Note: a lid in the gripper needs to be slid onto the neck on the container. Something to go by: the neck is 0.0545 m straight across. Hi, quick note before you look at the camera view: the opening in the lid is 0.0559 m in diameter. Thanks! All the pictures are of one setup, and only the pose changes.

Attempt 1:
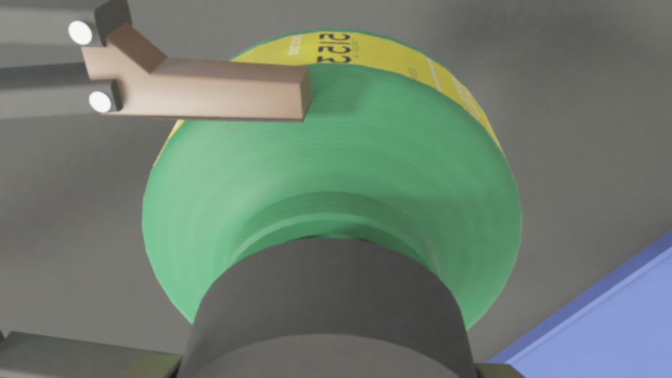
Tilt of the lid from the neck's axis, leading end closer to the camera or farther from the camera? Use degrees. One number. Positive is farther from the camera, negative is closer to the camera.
0
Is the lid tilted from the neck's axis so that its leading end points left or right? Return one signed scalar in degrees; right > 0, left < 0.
0
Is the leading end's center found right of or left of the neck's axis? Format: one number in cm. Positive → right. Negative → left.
0.0
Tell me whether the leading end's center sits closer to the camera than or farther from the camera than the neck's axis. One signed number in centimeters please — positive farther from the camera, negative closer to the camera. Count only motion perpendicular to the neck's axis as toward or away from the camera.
0.0
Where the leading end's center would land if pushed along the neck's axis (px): (330, 308)
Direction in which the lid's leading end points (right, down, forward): [0.01, -0.54, 0.84]

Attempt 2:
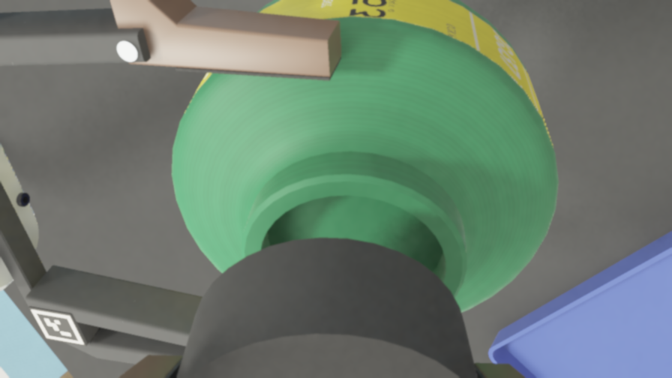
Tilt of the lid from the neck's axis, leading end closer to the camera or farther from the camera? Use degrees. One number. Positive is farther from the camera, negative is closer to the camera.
6
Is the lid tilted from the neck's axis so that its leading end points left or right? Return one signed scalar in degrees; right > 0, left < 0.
-5
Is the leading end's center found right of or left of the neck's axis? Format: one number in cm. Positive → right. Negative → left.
-0.3
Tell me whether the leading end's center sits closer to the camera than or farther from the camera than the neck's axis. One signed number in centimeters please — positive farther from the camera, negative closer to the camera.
0.7
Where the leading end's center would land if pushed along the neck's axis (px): (337, 286)
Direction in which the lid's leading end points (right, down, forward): [0.01, -0.54, 0.84]

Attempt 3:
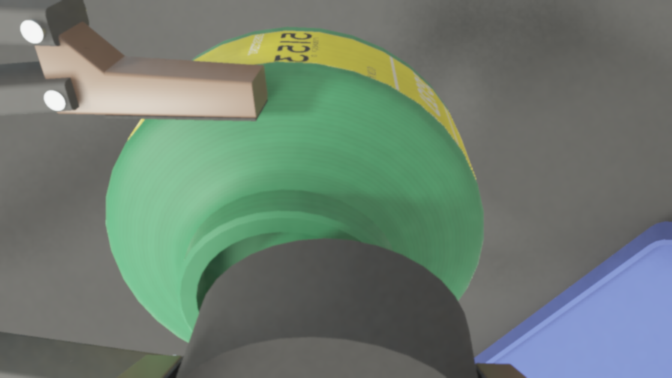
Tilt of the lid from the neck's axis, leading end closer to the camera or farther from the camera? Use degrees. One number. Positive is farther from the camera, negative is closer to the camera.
-1
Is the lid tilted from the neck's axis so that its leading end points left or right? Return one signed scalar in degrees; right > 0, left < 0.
3
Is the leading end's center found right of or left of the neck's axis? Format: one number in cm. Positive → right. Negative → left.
1.1
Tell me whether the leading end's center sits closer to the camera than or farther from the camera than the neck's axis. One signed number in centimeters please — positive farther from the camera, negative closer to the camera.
-0.1
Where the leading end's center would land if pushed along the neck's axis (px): (333, 305)
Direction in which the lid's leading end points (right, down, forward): [0.06, -0.55, 0.83]

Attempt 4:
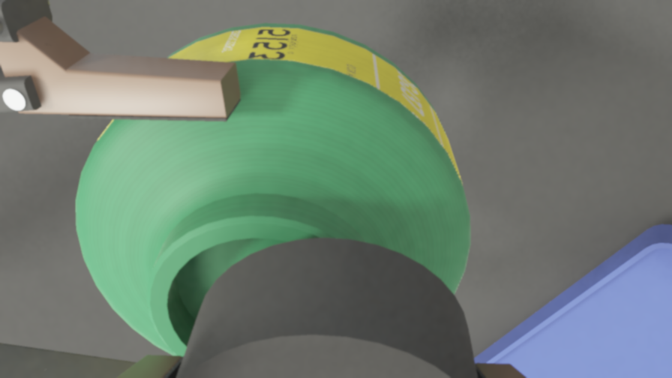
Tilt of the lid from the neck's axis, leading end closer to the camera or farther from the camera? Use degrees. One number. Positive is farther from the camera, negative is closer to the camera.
-1
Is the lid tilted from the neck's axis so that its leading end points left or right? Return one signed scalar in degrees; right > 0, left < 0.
2
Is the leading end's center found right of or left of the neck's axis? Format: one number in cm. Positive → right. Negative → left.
1.6
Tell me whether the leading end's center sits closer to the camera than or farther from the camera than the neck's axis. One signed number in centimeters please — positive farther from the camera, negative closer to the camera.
0.1
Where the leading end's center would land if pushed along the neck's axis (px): (332, 324)
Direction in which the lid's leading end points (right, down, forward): [0.05, -0.54, 0.84]

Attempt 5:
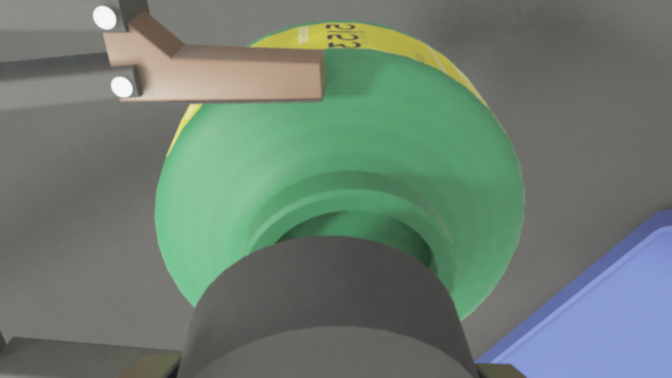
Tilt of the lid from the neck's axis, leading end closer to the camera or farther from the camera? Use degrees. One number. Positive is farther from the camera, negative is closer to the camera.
0
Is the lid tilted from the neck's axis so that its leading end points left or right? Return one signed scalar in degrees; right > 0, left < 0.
0
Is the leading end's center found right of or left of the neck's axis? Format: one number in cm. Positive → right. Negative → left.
-0.7
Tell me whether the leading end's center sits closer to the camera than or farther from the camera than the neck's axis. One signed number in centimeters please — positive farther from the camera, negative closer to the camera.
0.3
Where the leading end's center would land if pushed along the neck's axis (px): (322, 296)
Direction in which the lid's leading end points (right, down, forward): [-0.05, -0.51, 0.86]

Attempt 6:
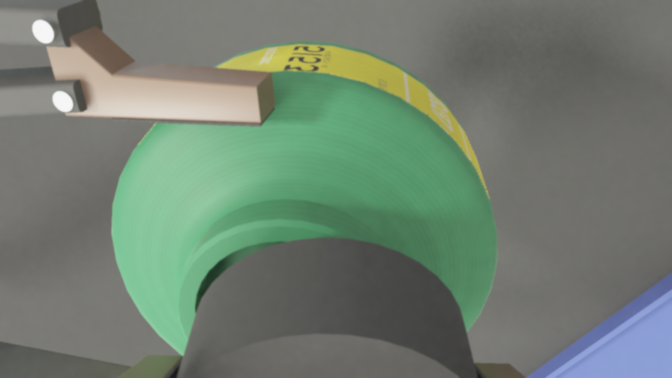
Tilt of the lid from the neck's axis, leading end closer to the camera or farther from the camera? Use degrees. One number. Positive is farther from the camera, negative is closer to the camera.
-3
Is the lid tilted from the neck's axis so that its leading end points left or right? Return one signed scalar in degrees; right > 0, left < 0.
-4
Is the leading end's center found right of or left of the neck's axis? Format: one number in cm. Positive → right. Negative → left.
1.0
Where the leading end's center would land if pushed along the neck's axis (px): (331, 326)
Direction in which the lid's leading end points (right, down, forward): [0.01, -0.54, 0.84]

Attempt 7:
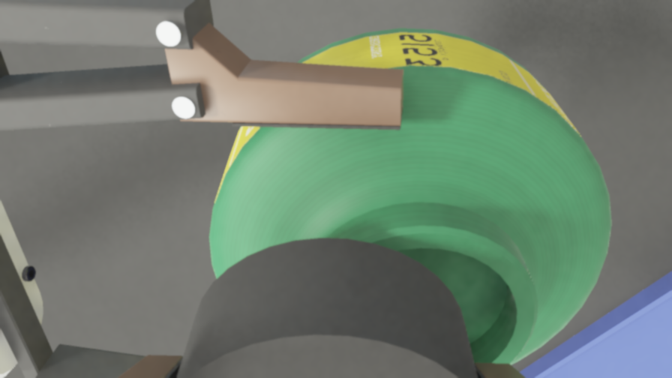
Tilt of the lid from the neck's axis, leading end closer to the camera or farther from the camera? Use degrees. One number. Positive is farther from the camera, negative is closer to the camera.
0
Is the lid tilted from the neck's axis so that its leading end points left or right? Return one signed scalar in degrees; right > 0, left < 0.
0
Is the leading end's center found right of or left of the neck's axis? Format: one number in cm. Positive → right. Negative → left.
-2.0
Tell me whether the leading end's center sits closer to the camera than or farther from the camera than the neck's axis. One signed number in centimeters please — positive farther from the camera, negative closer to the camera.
0.1
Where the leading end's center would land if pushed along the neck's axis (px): (329, 331)
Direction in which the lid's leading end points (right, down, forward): [0.01, -0.54, 0.84]

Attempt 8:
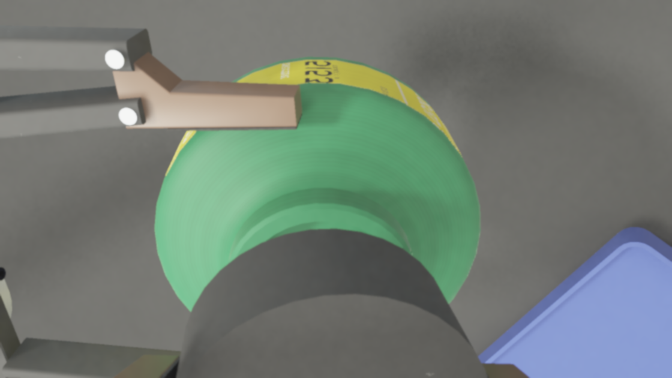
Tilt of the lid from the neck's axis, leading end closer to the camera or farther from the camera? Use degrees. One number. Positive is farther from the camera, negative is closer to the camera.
6
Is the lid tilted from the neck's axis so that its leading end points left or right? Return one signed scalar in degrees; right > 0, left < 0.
-5
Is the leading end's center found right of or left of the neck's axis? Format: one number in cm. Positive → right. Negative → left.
-0.1
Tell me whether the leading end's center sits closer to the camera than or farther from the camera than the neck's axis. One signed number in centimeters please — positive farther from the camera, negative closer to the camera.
-0.9
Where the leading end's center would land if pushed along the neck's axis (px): (317, 262)
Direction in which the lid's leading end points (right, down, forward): [-0.13, -0.37, 0.92]
